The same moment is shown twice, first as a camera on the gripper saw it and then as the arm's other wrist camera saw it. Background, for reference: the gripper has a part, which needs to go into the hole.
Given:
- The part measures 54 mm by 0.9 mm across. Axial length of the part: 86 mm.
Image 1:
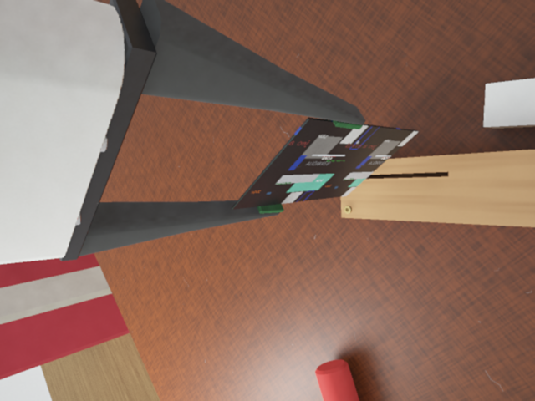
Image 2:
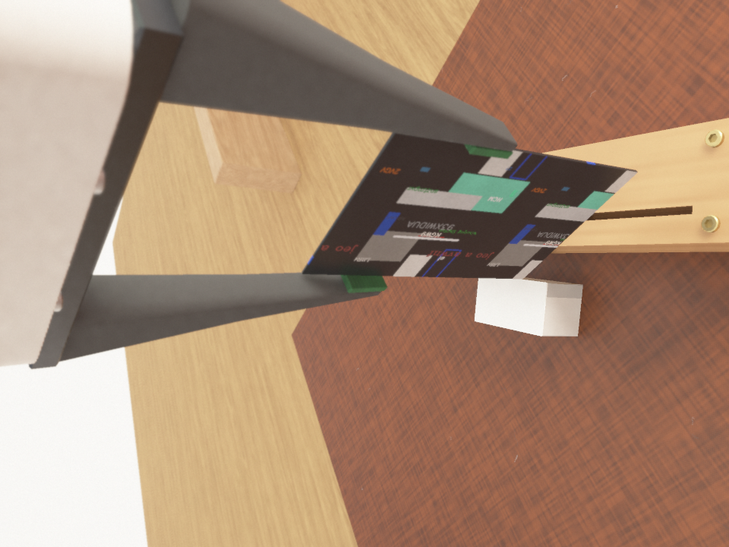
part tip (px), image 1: (379, 165)
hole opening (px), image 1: (397, 175)
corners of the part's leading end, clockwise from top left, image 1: (347, 193), (415, 132), (416, 133), (348, 194)
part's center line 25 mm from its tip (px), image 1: (353, 166)
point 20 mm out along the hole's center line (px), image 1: (381, 178)
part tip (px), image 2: (574, 229)
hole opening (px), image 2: (612, 215)
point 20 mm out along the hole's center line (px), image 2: (572, 209)
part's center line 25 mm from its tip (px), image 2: (519, 224)
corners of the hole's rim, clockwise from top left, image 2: (549, 216), (692, 205), (692, 214), (548, 223)
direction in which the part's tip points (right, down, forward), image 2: [0.84, 0.02, 0.54]
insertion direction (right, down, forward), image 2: [0.85, 0.05, 0.52]
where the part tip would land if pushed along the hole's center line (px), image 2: (614, 234)
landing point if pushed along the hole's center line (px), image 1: (396, 164)

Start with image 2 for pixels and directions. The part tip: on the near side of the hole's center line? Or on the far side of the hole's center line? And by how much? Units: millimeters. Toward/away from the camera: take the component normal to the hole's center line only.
2.0 mm to the near side

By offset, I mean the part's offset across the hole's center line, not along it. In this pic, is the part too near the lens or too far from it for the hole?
Too near

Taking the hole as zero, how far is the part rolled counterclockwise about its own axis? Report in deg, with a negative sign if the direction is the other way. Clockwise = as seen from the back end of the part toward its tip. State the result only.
+37

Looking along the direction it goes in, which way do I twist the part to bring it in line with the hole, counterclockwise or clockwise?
Twist it 37° clockwise.

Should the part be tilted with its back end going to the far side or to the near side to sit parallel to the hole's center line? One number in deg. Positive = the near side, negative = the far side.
-1

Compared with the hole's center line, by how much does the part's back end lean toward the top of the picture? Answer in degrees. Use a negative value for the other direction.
-1

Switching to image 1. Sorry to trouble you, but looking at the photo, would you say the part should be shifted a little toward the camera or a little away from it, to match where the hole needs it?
toward

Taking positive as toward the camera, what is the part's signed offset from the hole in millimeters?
-0.6 mm

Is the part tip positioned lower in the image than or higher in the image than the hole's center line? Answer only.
higher

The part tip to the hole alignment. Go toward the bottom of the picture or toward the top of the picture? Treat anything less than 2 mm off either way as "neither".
down
